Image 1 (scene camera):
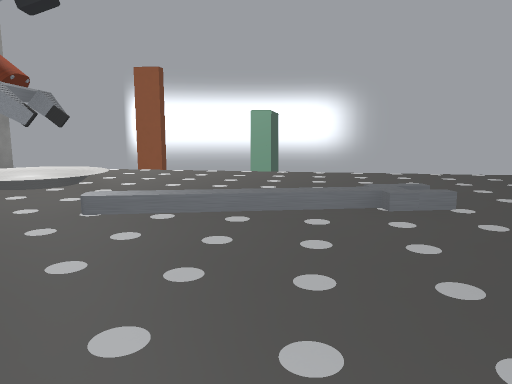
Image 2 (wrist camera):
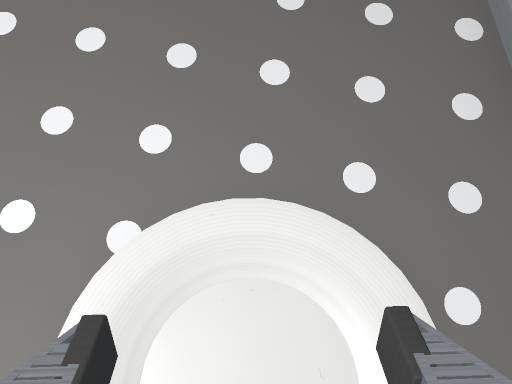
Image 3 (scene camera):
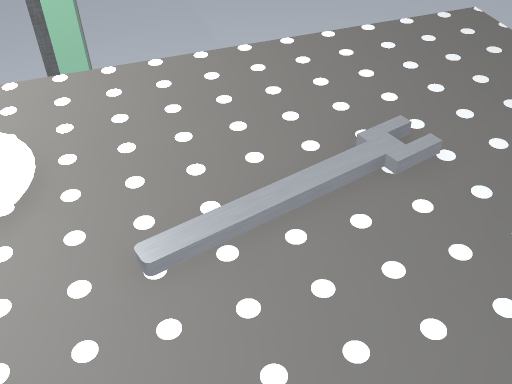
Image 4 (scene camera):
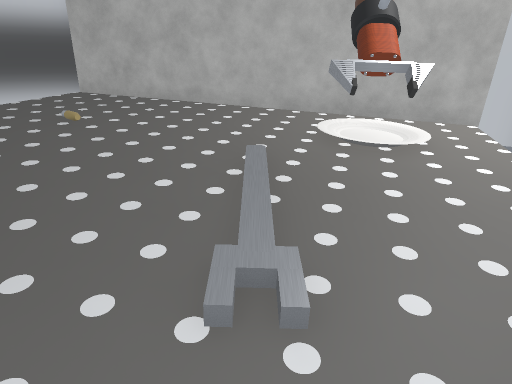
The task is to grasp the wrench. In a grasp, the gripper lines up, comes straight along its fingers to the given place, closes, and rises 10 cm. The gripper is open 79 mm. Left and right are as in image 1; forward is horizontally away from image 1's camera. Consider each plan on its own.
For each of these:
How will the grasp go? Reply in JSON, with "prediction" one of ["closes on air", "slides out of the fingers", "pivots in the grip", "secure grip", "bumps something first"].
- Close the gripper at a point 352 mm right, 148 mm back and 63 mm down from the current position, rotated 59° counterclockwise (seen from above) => {"prediction": "bumps something first"}
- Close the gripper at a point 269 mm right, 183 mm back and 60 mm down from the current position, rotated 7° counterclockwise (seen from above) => {"prediction": "bumps something first"}
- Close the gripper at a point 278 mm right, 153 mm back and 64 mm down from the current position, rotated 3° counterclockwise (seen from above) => {"prediction": "secure grip"}
